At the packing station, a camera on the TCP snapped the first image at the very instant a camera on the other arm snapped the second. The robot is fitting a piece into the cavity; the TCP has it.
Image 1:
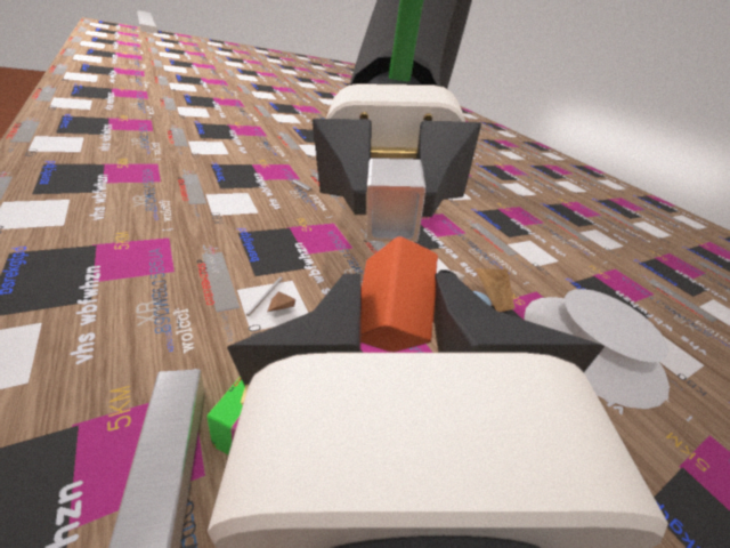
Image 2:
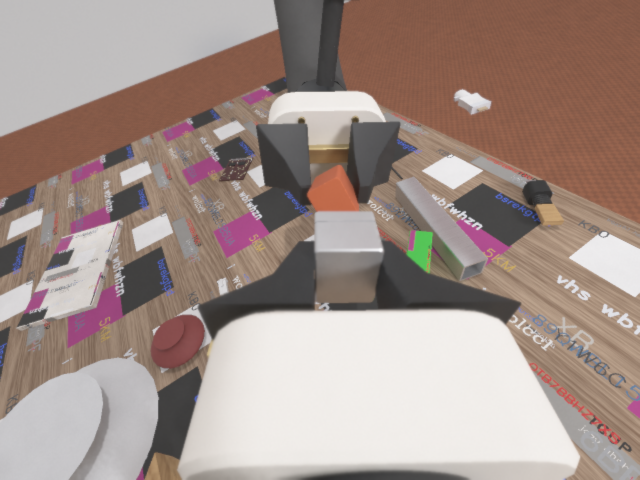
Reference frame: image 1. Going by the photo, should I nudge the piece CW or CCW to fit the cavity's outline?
Nudge it 31° CCW.

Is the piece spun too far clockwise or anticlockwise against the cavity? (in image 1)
clockwise

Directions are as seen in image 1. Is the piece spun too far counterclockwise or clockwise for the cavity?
Clockwise

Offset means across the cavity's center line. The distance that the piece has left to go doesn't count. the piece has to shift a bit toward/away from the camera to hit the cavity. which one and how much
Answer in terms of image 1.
toward, 1.1 mm

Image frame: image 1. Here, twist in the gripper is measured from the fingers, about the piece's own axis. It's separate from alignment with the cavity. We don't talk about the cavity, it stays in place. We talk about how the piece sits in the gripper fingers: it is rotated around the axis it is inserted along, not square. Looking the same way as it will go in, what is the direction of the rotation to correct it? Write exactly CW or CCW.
CCW

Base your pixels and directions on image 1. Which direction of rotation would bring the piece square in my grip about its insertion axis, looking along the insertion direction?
Counterclockwise

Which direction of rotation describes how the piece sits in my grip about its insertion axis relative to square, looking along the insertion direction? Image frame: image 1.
Clockwise

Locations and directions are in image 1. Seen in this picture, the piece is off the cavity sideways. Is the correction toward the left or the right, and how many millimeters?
Toward the left, 2.3 mm

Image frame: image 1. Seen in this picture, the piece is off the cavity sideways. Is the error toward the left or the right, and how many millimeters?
Toward the right, 2.3 mm

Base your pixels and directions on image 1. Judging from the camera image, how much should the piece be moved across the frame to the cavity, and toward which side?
2.3 mm toward the left

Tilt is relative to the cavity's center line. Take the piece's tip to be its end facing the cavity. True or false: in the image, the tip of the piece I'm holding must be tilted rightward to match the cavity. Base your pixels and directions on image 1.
False

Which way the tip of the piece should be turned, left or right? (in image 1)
It should be turned to the left.

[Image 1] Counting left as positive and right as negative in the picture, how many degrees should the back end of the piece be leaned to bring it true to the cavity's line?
-8°

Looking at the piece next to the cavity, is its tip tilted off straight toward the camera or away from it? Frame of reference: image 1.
Its tip is tilted off toward the camera.

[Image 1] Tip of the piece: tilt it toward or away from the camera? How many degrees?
Away, 16°

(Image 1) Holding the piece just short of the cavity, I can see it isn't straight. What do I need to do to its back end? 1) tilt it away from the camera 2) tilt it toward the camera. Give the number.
2
